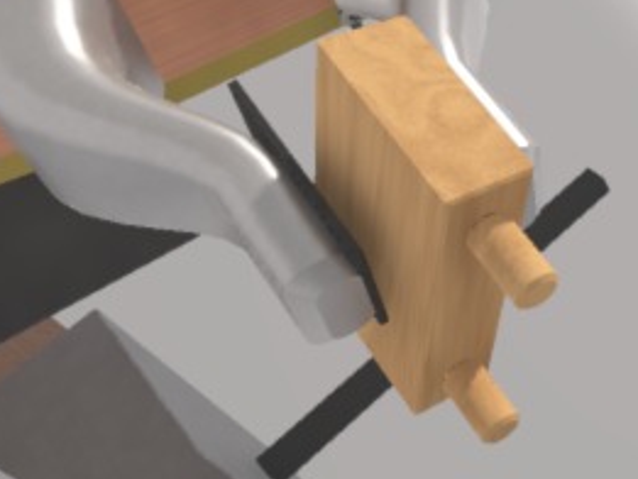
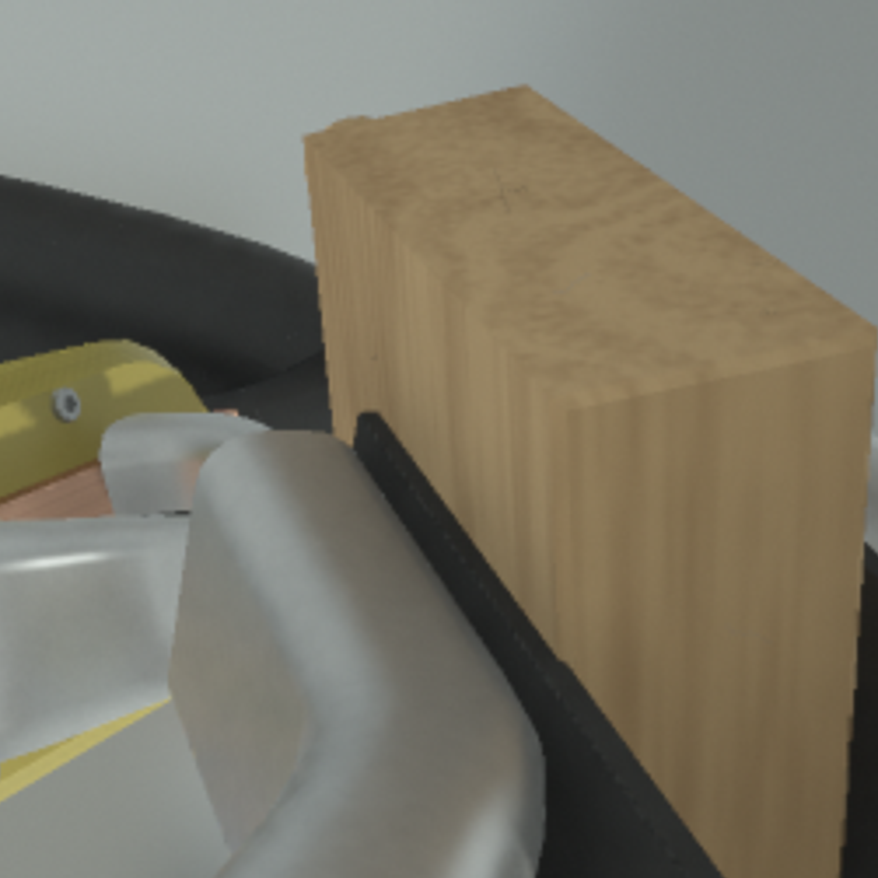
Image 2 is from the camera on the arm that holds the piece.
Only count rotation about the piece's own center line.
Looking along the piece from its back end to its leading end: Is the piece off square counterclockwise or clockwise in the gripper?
Counterclockwise
